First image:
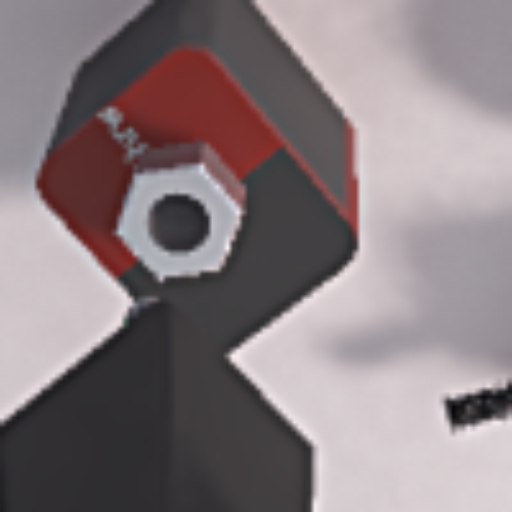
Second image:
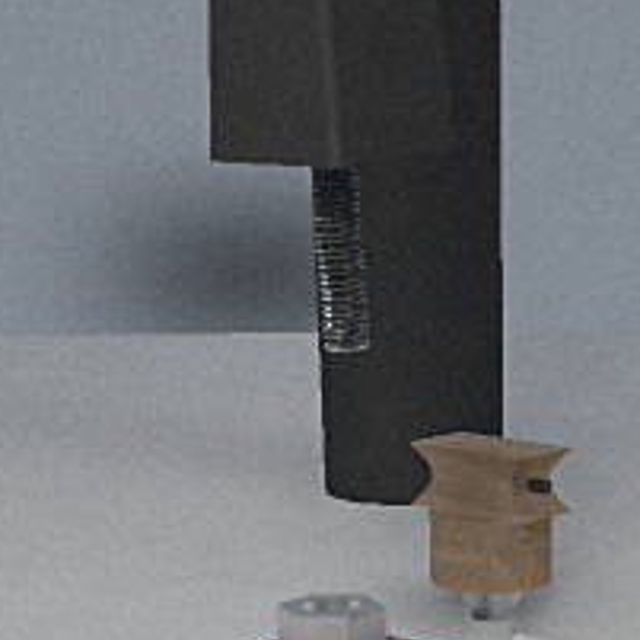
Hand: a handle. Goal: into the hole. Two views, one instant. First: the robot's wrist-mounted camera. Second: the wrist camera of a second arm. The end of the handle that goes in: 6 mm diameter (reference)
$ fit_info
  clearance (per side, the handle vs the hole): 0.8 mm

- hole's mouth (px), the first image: [178, 223]
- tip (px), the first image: [151, 322]
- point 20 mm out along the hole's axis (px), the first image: [164, 297]
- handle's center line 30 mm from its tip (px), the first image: [153, 487]
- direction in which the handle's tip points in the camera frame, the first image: [-0.02, -0.64, 0.77]
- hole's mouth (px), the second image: [330, 605]
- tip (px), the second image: [347, 347]
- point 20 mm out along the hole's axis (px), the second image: [324, 454]
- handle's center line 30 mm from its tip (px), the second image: [329, 93]
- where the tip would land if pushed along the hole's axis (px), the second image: [356, 603]
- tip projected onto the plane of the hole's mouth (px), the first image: [176, 195]
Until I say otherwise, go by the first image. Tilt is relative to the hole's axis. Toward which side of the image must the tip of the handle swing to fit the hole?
Right
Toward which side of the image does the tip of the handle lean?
Left
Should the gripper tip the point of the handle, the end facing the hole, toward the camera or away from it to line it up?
Away from it
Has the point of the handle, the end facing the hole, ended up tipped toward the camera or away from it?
Toward the camera
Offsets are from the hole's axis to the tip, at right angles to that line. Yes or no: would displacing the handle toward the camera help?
No
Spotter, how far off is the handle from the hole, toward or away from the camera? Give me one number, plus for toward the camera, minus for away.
+3.4 mm
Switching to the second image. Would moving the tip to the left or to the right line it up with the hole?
left
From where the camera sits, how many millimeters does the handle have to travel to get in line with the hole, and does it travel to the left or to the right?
3.4 mm, to the left
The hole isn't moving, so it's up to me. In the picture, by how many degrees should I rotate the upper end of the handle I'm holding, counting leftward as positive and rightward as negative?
-2°
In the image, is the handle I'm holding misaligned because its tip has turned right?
Yes
